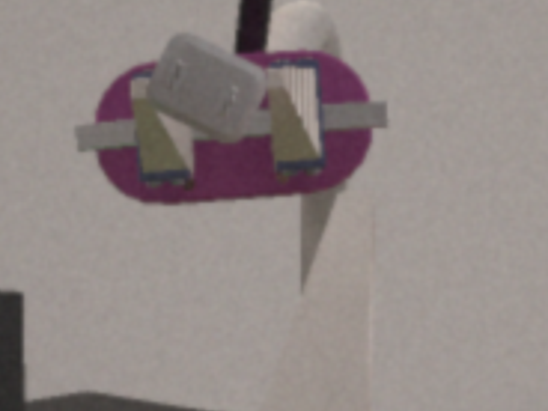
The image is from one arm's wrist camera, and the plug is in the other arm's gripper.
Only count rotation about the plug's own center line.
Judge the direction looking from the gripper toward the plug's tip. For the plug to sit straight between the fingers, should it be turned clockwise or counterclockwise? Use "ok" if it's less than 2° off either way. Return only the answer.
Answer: Clockwise
